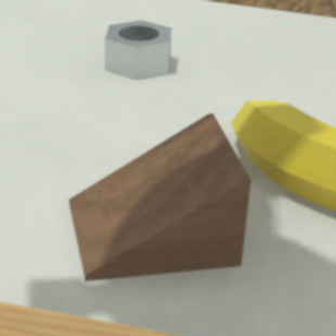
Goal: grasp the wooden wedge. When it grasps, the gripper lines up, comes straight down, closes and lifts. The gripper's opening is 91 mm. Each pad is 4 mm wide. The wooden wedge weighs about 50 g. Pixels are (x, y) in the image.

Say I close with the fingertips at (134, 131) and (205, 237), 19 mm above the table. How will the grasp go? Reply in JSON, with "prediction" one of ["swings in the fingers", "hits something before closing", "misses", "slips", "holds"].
{"prediction": "holds"}
